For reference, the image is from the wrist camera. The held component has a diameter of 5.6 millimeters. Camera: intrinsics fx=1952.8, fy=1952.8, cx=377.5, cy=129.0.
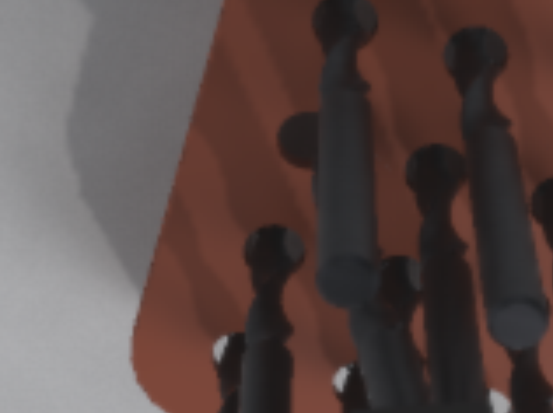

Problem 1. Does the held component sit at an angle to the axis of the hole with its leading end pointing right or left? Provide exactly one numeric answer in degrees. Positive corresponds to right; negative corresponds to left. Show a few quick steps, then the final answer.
Leading end at [325, 154]
50 mm back along its center line: [397, 392]
If it were straight, that would be at [323, 400]
The difference has a component of 74.3 px right
At about 10.91 px/mm, that's 74.3 / 10.91 = 6.8 mm
Its back end leans asin(6.8 / 50) = 8° that way, so its leading end points left
So: -8

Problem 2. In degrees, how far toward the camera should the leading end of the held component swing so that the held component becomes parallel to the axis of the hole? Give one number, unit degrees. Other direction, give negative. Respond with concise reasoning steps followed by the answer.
If it were straight, the held component would be seen about 27° from end-on
It's seen about 27° from end-on
Its back end leans 27 - 27 = 0°
So: 0
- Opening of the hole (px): [308, 140]
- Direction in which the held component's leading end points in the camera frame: [-0.16, -0.43, 0.89]
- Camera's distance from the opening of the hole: 22.8 cm
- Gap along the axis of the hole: 4.9 mm
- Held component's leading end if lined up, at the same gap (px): [308, 159]
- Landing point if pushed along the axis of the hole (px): [326, 135]
